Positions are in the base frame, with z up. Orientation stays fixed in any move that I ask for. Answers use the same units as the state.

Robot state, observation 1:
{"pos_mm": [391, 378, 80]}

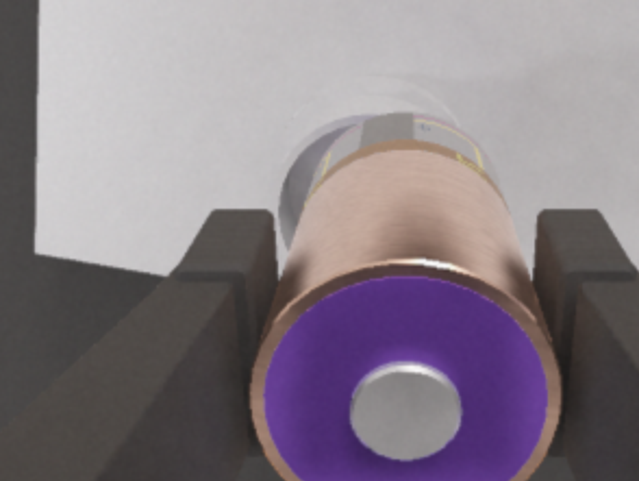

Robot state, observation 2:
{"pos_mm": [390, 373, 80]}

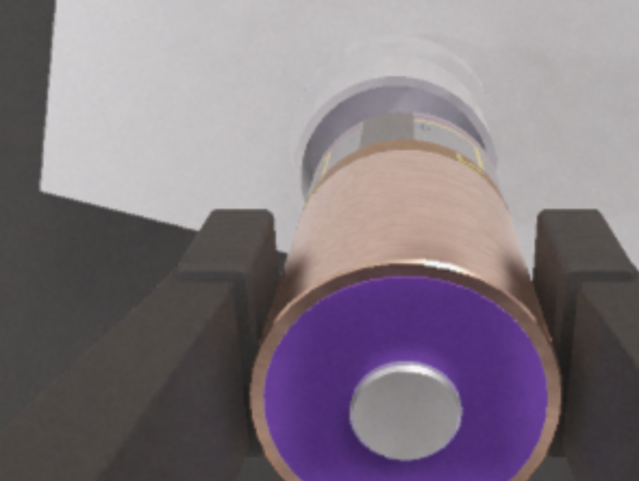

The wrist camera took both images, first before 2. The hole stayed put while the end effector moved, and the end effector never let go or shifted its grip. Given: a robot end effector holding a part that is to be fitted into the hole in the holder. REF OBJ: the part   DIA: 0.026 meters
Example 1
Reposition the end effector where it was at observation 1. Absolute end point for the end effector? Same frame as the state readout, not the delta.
[391, 378, 80]

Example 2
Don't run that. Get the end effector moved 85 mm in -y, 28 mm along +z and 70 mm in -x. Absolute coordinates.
[320, 288, 108]
